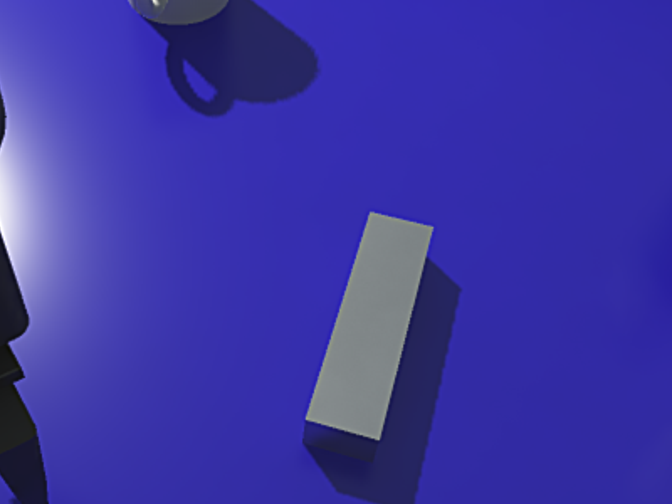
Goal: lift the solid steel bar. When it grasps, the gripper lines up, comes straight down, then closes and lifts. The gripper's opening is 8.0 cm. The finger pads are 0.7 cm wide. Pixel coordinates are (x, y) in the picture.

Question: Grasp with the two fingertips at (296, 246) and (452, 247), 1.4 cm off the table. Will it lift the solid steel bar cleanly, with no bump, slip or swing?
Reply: No
